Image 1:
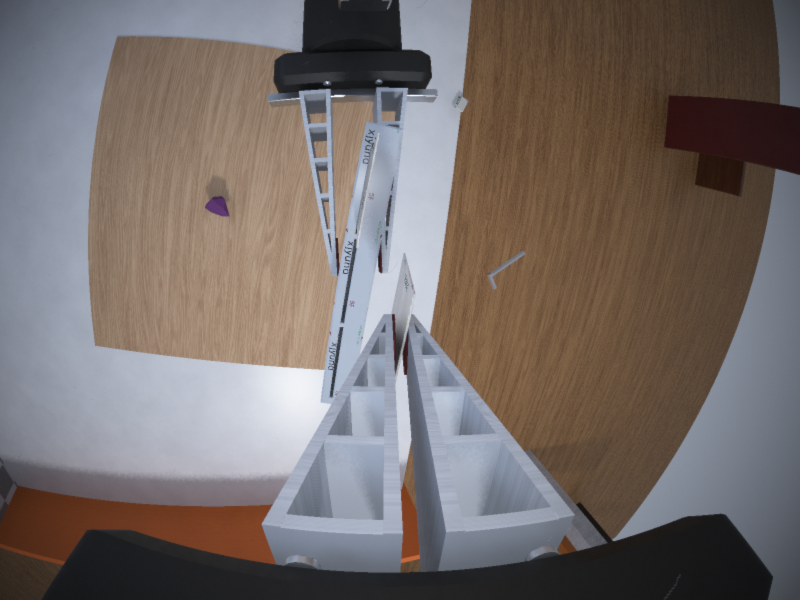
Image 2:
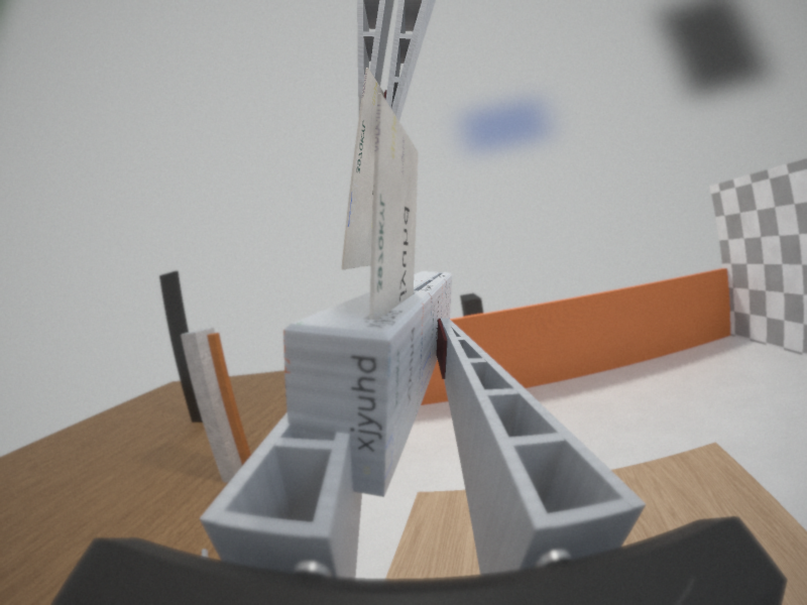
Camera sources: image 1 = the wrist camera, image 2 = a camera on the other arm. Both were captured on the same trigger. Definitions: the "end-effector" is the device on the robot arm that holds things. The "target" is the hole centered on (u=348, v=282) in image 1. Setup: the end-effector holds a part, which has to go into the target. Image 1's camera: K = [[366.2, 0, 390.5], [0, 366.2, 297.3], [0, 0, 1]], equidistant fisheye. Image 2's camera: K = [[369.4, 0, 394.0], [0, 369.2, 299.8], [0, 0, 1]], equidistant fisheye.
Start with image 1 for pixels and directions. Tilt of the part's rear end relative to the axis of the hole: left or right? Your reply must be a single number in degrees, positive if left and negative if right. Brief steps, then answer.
Tip at (395, 295)
50 mm back along its center line: (397, 325)
If it were straight, that would be at (405, 326)
The difference has a component of 7.6 px left
At about 2.05 px/mm, that's 7.6 / 2.05 = 3.7 mm
Its rear end leans asin(3.7 / 50) = 4° that way, so its tip points right
So: +4
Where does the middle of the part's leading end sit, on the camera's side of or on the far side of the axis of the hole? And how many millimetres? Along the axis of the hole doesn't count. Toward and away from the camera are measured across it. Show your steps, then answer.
Image 1: tip at (395, 295), hole at (348, 282)
Image 2: tip at (362, 266), hole at (423, 284)
Let g be the gap along the axis, d the offset away from image 1's camera, and s the offset to the right in image 1
s ≈ 27.7 mm
In image 1 it looks 5.4 mm out along the axis: 0.27 g + 0.94 d - 0.21 s = 5.4
In image 2 it looks 6.9 mm out along the axis: 1.0 g + 0.1 d - 0.02 s = 6.9
Solving: g = 6.4 mm, d = 10.1 mm
So: 10.1 mm to the far side
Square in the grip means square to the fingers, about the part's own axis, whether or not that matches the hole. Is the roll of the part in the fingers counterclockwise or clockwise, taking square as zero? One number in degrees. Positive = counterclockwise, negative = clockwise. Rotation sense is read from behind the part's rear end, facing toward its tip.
-10
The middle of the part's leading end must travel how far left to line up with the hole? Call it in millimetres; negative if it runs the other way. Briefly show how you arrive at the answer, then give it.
Tip at (395, 295), hole at (348, 282)
Gap along the axis ≈ 6.4 mm
Pushed straight in, it lands at (394, 292)
Its miss has a component of 44.2 px right
Scale that way ≈ 1.6 px/mm
Offset = 44.2 / 1.6 = 27.6 mm
So: +27.6
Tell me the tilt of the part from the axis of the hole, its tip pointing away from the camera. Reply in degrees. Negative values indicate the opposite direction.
+1
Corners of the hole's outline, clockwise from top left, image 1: (354, 238), (358, 239), (344, 323), (340, 322)
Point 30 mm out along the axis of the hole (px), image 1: (347, 297)
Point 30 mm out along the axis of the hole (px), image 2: (426, 217)
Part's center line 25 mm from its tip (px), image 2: (368, 213)
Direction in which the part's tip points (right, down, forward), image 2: [-0.11, 0.98, 0.16]
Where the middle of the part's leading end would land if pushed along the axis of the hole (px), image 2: (362, 280)
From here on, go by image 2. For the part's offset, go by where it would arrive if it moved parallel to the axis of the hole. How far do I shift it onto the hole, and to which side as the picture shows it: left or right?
28.4 mm to the right
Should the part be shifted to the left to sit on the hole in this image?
No
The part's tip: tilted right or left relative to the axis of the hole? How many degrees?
4° left
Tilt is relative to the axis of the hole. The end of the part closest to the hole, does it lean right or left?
It leans left.
